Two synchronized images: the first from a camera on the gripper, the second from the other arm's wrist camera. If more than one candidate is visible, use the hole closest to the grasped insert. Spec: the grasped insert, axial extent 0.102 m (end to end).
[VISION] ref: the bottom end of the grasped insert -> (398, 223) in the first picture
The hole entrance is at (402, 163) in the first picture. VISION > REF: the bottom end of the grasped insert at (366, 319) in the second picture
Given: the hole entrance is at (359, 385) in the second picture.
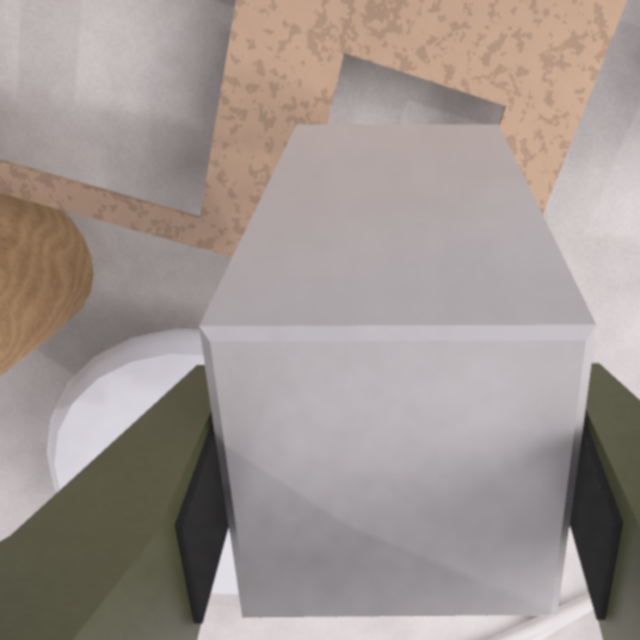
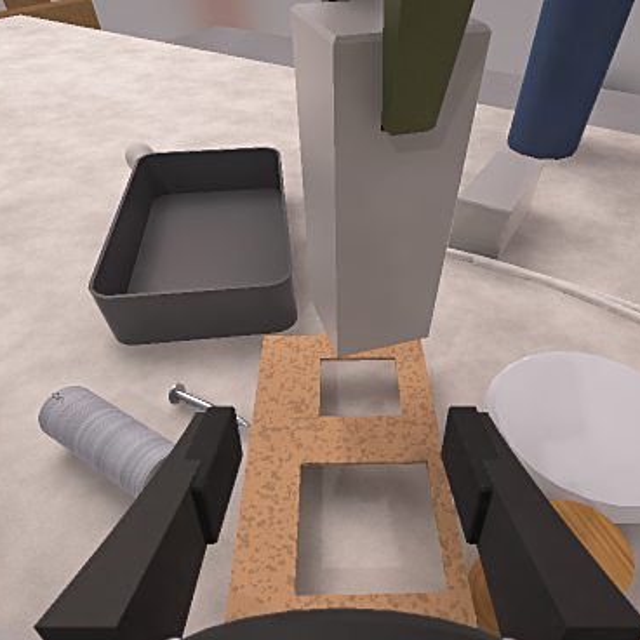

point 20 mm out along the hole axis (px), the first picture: (402, 184)
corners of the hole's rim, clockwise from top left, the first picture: (343, 52), (506, 106), (453, 260), (304, 217)
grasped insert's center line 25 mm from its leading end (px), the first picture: (398, 262)
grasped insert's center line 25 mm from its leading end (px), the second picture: (369, 270)
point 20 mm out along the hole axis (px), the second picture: (360, 358)
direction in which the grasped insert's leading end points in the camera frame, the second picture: [0.00, 0.61, 0.79]
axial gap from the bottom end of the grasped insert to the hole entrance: 44.7 mm
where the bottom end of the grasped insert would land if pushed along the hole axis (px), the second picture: (363, 386)
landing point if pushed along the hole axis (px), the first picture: (397, 170)
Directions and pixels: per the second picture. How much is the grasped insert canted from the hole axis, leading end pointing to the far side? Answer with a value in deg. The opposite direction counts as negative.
0
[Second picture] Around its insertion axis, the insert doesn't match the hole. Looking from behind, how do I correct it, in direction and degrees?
Clockwise by 17°
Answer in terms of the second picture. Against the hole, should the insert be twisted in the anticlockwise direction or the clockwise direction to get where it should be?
clockwise
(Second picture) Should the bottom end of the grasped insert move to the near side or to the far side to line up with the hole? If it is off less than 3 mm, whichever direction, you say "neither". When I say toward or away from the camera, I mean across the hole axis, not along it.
neither
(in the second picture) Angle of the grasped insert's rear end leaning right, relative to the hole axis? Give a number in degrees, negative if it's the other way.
0
